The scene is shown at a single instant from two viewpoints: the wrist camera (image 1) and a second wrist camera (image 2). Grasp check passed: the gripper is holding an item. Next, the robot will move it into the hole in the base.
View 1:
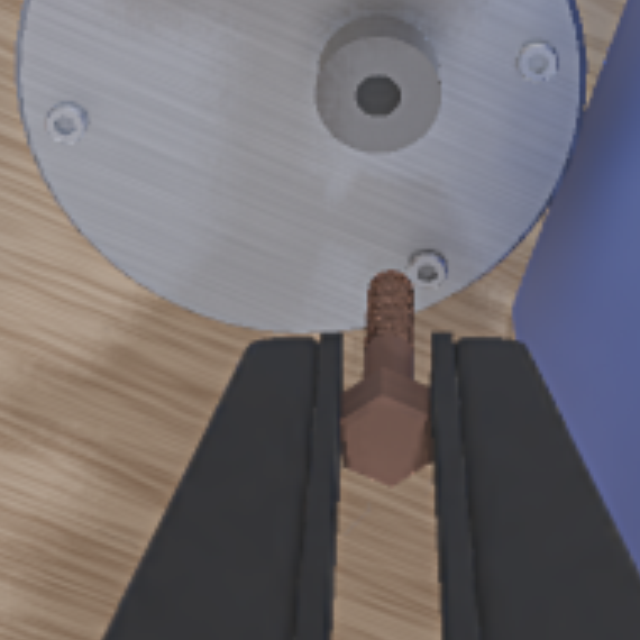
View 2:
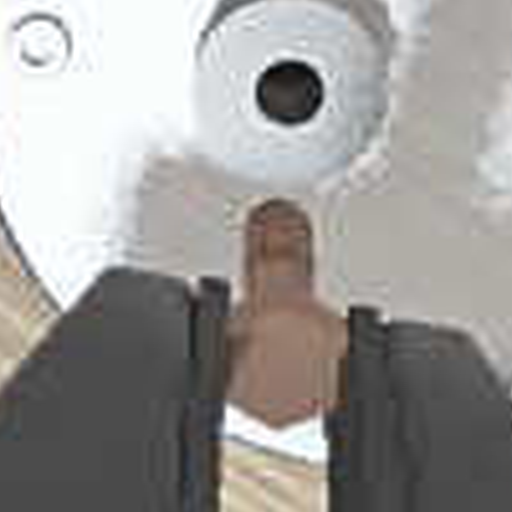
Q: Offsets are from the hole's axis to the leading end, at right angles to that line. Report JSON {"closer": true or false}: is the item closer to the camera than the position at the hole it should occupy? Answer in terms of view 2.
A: {"closer": true}
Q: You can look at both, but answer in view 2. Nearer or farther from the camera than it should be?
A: nearer
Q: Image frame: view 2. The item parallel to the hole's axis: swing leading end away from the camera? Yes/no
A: Yes
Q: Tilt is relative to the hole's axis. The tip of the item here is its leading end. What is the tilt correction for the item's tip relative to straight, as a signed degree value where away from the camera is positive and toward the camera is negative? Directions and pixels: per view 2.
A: +3°
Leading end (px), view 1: (391,289)
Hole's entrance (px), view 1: (378,95)
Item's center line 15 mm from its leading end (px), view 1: (388,381)
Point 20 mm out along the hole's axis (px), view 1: (377,167)
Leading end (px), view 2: (277,228)
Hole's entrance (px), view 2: (289,93)
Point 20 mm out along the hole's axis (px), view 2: (291,161)
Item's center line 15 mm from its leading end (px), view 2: (280,316)
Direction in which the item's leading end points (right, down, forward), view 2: [-0.03, -0.36, 0.93]
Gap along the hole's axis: 42.2 mm
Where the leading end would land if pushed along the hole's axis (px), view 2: (275,69)
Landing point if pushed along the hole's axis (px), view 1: (390,108)
